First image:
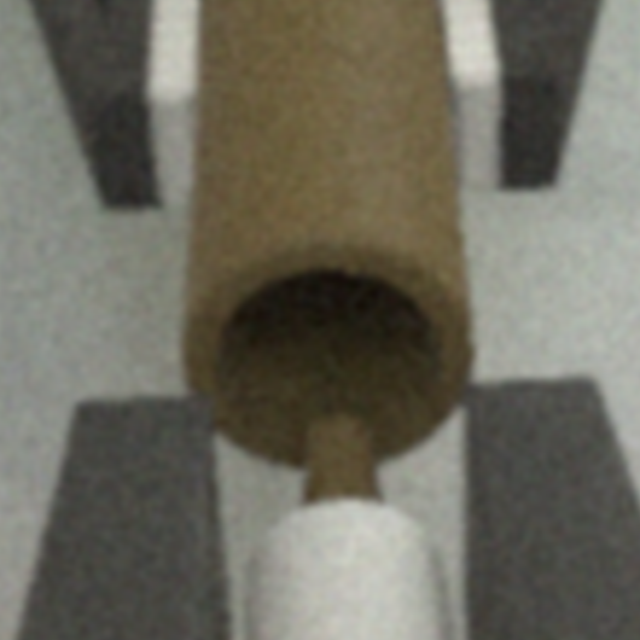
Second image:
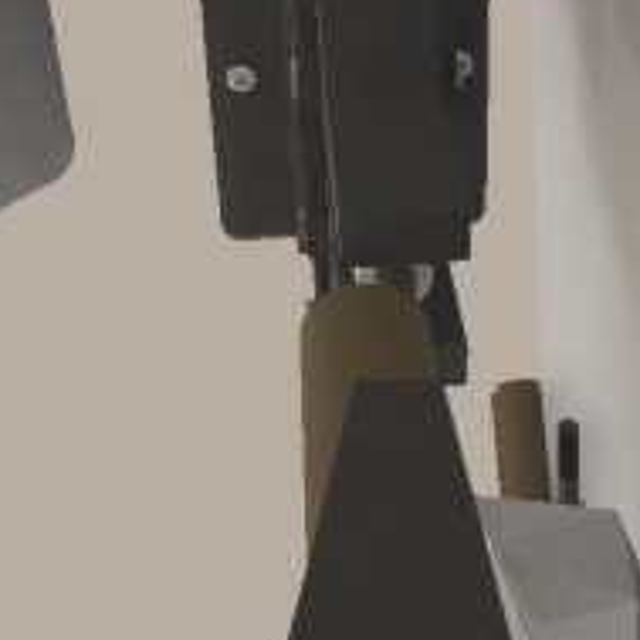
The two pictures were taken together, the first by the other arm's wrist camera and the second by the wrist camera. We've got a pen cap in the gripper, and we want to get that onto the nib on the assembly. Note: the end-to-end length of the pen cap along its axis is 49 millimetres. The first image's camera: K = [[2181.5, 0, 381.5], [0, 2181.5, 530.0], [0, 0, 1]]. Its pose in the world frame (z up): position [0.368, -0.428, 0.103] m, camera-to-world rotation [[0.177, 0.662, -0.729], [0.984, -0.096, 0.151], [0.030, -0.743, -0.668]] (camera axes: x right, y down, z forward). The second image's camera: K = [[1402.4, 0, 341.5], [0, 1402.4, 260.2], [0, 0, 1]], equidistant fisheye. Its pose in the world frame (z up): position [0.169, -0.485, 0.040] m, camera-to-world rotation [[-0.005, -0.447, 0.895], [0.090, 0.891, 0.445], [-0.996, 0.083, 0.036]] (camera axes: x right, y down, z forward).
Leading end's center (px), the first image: (329, 363)
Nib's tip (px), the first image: (339, 440)
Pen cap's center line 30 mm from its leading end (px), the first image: (320, 39)
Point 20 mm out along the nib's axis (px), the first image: (328, 212)
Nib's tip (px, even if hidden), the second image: (404, 331)
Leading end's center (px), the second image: (364, 334)
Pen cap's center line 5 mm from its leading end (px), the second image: (367, 365)
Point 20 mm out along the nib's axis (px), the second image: (426, 464)
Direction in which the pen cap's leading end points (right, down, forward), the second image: [-0.04, -0.57, 0.82]
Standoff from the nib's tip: 0.3 mm
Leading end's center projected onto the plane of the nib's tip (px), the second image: (363, 332)
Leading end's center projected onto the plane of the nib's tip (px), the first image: (329, 367)

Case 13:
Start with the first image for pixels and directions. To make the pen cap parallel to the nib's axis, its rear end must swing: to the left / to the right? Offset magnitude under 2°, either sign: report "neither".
neither

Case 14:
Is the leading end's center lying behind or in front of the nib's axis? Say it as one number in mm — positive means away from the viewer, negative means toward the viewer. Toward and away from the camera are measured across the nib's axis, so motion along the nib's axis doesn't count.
-4.1

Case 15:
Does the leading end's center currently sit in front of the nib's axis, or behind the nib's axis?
In front

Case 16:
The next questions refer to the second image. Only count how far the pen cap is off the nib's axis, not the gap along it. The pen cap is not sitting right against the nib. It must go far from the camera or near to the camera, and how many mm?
Far from the camera, by 0.7 mm.

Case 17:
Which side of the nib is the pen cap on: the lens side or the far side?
the lens side
